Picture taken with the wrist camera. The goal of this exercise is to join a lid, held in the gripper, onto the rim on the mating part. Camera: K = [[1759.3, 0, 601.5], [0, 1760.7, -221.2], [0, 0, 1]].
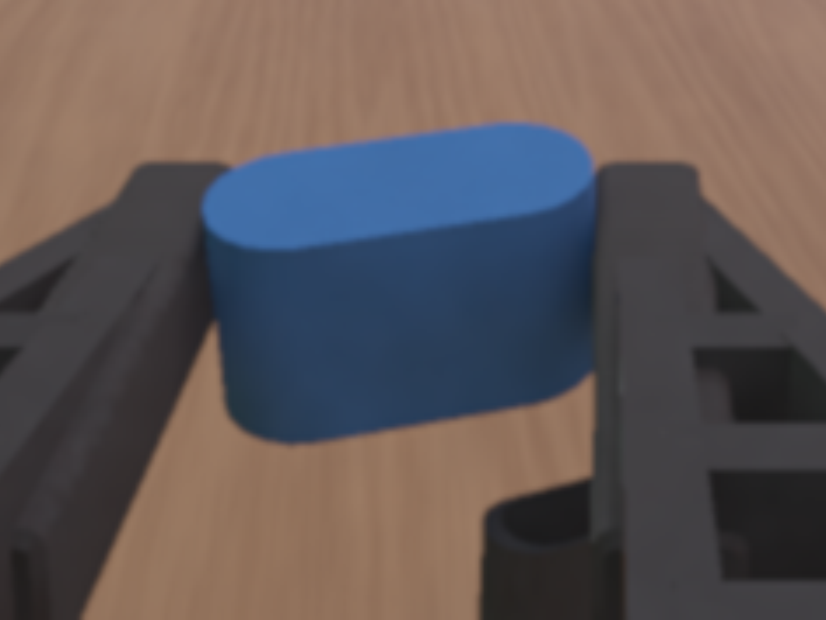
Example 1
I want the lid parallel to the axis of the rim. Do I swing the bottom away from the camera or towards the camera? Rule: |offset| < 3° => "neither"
Towards

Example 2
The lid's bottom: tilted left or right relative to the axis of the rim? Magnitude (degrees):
Right, 4°

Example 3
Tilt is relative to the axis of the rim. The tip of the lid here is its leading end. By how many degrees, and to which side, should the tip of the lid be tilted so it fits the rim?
4° to the left

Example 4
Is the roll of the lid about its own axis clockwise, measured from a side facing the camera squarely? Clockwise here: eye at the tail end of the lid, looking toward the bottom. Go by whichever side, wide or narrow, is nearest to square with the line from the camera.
No

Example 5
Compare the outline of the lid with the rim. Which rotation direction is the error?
Clockwise

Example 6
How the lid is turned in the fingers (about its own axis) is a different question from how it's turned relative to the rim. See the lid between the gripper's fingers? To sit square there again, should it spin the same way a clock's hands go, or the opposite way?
It should spin the same way as a clock's hands, by 14°.

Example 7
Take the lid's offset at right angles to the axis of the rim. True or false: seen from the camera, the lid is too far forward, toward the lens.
False

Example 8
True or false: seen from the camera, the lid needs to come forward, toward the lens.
True
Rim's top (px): [624, 497]
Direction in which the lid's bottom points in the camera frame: [0.02, 0.95, 0.31]
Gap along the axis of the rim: 4 mm
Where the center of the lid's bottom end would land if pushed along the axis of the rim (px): [411, 440]
